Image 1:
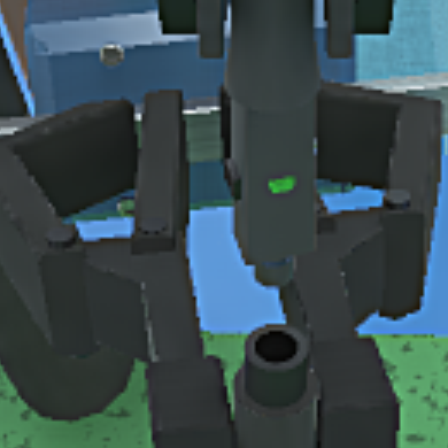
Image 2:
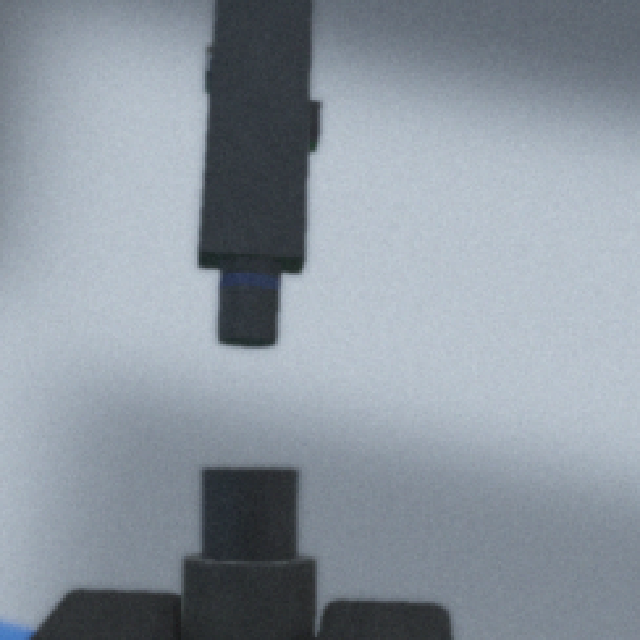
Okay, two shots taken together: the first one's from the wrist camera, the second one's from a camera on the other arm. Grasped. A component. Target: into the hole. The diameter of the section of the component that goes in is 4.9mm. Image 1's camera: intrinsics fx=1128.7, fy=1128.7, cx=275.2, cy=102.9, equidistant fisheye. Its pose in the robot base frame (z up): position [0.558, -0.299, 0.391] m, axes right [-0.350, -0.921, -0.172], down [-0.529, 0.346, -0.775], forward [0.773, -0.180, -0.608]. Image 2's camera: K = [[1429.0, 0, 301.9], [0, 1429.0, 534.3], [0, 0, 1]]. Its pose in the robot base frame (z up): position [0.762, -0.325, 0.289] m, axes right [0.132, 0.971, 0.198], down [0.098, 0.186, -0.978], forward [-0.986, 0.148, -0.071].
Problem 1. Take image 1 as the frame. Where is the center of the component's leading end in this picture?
(273, 273)
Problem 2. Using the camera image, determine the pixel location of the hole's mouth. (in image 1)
(276, 346)
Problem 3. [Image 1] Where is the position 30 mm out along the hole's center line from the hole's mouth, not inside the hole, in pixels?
(278, 155)
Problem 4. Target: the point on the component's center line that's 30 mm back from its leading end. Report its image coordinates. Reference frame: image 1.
(272, 83)
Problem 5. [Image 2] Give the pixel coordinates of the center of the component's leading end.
(247, 343)
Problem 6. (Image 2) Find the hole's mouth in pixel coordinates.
(250, 467)
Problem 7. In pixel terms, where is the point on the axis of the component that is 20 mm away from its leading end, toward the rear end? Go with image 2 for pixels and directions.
(259, 89)
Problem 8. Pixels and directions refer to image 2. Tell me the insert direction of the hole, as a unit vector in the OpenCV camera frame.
[-0.01, 1.00, 0.08]
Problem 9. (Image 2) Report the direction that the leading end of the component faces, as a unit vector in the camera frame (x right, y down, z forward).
[-0.05, 1.00, -0.03]
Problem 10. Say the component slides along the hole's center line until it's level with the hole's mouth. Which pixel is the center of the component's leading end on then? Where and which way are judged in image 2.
(245, 468)
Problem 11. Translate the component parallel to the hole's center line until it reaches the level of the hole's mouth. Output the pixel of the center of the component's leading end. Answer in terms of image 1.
(272, 328)
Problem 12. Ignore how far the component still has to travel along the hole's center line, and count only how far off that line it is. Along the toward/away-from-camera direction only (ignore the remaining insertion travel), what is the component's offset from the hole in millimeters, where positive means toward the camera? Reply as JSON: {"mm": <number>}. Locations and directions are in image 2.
{"mm": 3.0}
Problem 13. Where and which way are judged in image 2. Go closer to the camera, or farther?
Farther.
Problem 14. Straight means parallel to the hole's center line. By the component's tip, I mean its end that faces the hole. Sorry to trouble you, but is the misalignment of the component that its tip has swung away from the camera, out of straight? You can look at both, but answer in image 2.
No
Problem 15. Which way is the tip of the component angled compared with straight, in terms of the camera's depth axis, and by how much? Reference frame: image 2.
Toward the camera, 6.1°
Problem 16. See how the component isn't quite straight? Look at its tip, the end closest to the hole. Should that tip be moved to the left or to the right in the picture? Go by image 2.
Right
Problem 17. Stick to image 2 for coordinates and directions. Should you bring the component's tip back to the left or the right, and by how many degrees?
The right, 2.2°
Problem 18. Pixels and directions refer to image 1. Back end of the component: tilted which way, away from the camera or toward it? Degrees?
Toward the camera, 6.5°
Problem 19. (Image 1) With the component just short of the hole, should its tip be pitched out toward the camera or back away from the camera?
Out toward the camera
